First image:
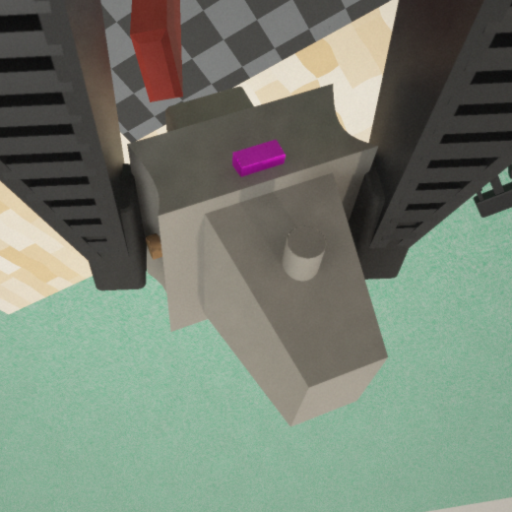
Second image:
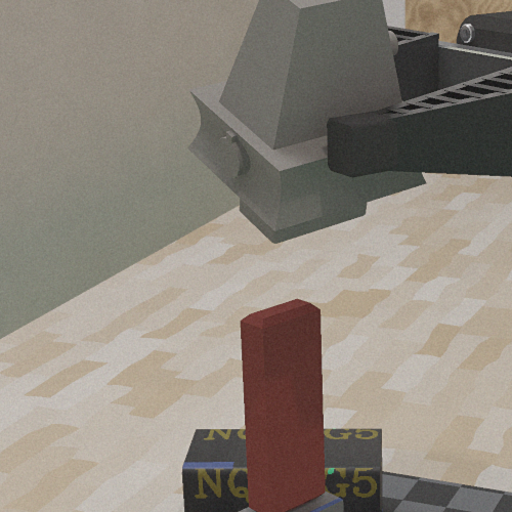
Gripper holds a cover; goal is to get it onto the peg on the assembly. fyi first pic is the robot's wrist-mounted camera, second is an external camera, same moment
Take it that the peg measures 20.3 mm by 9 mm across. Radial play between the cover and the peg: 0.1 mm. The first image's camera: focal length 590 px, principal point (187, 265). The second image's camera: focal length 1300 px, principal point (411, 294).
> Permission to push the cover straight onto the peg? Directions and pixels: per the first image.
Not yet. Tilt the cover's back end 19.2° to the left and 5.3° toward the viewer, pivoting on its leading end. Twist it 8.2° anticlockwise, as seen from its back end. Move the cover 10.4 mm to the left and 1.3 mm away from the viewer. Then slide it straight on.
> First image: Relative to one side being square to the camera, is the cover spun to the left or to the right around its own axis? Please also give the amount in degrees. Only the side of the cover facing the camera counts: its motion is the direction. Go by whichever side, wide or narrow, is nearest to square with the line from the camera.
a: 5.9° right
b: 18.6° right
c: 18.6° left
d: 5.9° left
b
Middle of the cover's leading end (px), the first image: (204, 143)
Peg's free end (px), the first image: (157, 71)
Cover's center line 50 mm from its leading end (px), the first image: (306, 340)
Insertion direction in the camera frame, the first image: [-0.02, -0.81, 0.59]
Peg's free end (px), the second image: (280, 308)
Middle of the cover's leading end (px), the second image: (302, 212)
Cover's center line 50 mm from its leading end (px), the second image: (319, 31)
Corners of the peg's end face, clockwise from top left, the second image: (249, 313), (297, 298), (310, 303), (263, 318)
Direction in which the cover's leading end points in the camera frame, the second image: [-0.13, 0.79, 0.60]
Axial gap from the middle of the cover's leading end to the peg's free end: 28.1 mm
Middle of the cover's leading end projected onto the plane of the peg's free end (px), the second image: (306, 318)
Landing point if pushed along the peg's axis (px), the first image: (199, 66)
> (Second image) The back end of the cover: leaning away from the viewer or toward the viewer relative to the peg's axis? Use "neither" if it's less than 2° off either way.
Toward
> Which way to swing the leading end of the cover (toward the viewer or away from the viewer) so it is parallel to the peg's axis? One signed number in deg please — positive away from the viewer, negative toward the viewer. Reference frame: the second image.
-19.1
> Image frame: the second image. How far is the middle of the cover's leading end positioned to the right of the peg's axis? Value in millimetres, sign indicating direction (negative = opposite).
+6.5
